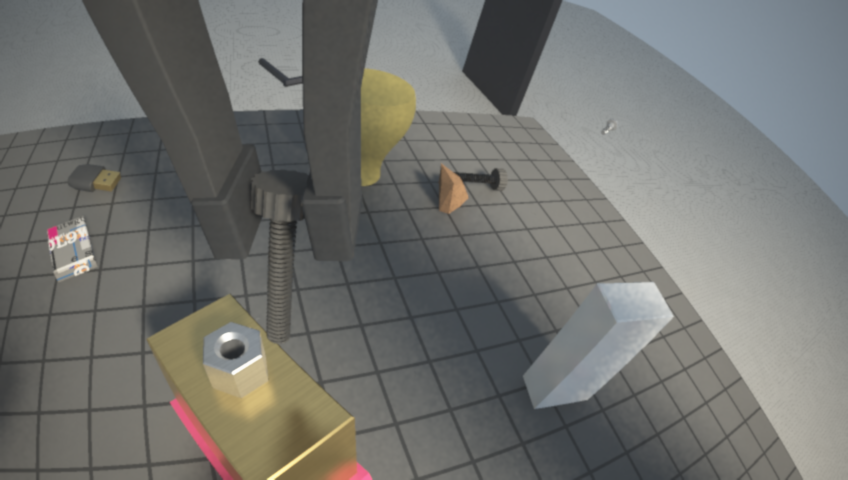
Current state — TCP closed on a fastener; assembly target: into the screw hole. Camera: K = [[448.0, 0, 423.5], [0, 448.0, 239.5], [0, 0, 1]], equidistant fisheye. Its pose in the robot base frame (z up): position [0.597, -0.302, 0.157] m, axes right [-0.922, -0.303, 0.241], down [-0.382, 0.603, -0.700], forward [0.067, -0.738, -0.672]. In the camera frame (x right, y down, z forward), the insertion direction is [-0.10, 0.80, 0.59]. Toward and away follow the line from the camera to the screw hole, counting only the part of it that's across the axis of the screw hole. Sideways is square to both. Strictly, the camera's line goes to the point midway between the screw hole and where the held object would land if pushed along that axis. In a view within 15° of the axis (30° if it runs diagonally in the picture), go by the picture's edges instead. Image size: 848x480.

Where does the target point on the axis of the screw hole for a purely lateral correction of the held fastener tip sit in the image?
(225, 327)

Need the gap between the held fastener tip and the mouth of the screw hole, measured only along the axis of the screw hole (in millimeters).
7 mm

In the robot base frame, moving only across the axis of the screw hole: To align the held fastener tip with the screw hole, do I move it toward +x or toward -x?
+x

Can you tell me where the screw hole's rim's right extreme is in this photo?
(244, 343)

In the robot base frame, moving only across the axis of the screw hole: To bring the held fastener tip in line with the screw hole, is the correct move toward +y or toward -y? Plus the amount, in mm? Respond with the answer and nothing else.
+y, 3 mm

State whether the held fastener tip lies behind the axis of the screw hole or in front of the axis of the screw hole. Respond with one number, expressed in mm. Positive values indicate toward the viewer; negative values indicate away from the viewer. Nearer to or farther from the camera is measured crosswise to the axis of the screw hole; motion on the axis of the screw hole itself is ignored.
7

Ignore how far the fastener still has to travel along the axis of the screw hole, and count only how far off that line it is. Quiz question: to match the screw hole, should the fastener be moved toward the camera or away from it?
Away from it

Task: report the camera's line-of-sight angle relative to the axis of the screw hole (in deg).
42°

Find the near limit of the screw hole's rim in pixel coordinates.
(233, 356)

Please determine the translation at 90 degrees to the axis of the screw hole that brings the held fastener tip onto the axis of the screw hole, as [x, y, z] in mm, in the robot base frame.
[13.7, 3.4, -2.2]

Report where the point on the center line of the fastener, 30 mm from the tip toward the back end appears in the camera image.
(283, 225)

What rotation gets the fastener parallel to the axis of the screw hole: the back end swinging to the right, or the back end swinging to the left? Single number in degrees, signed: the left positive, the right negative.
10

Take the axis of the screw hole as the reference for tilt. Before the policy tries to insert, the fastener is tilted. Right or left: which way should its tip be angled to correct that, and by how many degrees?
Right, 10 degrees

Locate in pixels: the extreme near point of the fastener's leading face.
(281, 344)

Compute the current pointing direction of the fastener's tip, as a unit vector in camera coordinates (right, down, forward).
[-0.20, 0.88, 0.43]

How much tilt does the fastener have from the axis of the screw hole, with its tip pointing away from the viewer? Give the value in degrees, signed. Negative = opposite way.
-6

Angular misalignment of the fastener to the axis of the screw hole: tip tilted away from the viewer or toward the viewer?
toward

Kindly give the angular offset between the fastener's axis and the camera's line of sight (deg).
50°

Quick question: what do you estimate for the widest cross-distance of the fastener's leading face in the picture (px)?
23 px

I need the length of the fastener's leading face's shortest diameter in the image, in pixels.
15 px

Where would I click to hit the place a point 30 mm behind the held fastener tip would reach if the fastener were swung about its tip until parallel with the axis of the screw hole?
(261, 236)

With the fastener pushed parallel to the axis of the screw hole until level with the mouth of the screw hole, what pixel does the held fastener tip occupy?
(282, 355)

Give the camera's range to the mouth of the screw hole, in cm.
12.2 cm

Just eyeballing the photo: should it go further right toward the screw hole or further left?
It should go further left.

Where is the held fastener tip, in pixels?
(278, 336)

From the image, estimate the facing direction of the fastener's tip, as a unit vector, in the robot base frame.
[-0.12, 0.27, -0.95]

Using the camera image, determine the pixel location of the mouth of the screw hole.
(231, 345)
